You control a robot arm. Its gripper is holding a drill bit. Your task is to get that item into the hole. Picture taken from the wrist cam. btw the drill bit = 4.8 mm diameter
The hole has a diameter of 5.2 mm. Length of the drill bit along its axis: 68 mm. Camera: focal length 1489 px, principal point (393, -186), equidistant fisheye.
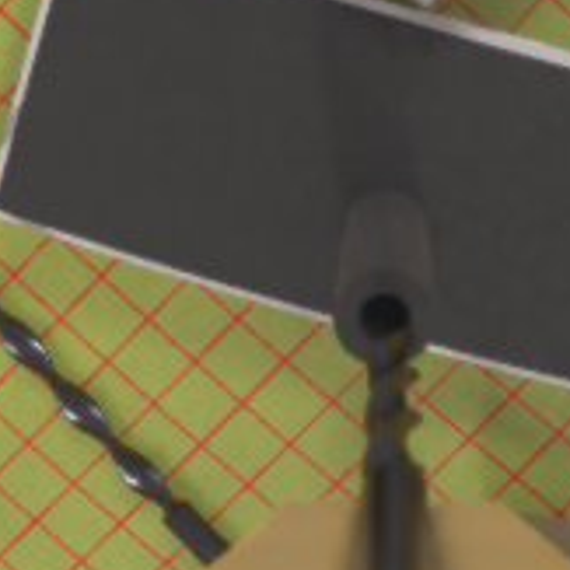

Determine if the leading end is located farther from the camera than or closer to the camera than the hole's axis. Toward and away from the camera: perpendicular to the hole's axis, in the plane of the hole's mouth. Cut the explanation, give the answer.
farther
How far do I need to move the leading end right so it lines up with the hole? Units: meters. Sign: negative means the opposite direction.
-0.001
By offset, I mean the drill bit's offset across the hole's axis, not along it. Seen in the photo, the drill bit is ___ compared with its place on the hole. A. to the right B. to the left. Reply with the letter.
A
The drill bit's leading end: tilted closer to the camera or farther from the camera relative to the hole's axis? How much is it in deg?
0°
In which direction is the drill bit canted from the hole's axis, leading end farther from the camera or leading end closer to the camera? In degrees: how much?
0°
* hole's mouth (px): (384, 318)
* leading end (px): (393, 345)
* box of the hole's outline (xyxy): [357, 293, 411, 344]
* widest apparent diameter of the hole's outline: 54 px
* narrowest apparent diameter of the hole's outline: 51 px
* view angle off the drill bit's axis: 16°
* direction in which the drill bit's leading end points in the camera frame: [0.00, 0.08, 1.00]
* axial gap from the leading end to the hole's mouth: 0.002 m
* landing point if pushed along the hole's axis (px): (393, 339)
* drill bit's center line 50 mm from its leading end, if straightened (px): (393, 561)
